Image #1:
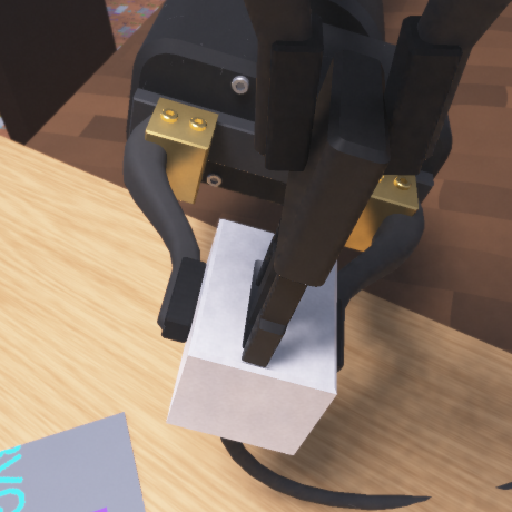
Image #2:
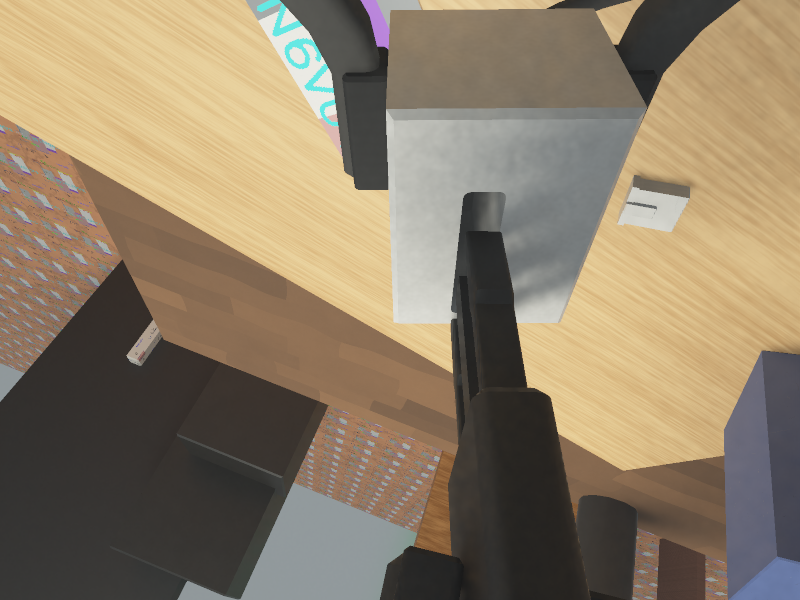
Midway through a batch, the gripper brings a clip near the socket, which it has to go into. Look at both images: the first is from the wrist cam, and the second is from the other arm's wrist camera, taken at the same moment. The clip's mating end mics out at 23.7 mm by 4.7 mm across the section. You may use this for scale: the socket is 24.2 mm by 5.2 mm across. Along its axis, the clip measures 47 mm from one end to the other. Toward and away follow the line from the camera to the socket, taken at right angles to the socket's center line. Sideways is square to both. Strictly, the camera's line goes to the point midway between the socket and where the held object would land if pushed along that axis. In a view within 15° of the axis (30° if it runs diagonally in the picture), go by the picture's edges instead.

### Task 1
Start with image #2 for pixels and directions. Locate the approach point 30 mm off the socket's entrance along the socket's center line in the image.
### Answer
[499, 476]
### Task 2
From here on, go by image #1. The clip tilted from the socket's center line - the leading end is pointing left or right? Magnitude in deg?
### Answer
0 deg
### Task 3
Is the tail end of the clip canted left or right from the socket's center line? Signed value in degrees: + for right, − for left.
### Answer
0
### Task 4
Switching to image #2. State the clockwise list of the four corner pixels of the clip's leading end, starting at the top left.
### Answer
[465, 230], [502, 231], [479, 327], [450, 327]
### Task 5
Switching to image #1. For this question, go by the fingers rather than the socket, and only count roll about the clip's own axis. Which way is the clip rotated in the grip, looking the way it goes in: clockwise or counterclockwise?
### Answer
clockwise
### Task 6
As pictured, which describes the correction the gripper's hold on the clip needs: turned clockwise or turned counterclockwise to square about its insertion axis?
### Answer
It needs to be turned counterclockwise.
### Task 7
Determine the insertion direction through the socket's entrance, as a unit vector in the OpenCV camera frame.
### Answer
[-0.23, 0.67, 0.71]
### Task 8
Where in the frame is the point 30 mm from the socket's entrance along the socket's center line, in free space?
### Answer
[314, 182]
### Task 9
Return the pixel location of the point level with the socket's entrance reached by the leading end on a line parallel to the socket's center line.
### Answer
[260, 321]
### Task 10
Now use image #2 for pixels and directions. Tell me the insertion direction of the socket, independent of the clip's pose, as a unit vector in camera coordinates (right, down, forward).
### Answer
[0.01, -0.78, 0.62]
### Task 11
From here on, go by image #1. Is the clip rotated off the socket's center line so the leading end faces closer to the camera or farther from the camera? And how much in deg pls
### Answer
0 deg
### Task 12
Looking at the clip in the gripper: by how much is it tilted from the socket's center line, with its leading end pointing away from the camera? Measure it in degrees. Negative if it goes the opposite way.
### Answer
0
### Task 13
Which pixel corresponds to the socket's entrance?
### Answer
[261, 304]
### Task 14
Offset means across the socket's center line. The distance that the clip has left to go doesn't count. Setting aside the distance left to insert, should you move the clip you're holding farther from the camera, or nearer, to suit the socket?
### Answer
Farther
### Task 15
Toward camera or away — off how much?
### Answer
4.3 mm toward the camera.
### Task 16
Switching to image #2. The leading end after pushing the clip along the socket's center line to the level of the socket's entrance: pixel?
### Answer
[472, 281]
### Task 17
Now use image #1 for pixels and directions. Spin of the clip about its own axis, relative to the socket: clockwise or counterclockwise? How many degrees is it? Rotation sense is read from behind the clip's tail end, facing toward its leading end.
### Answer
clockwise, 2 deg
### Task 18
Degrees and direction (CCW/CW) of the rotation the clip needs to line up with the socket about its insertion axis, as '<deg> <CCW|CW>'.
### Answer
2 CCW
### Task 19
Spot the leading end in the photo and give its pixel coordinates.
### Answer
[261, 319]
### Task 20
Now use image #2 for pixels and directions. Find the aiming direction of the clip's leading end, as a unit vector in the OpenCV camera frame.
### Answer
[0.01, -0.78, 0.62]
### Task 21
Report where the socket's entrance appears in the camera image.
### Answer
[475, 260]
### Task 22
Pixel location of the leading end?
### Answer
[473, 284]
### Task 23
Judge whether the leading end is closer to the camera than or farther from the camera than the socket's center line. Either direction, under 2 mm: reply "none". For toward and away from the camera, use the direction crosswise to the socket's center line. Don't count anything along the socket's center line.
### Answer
farther
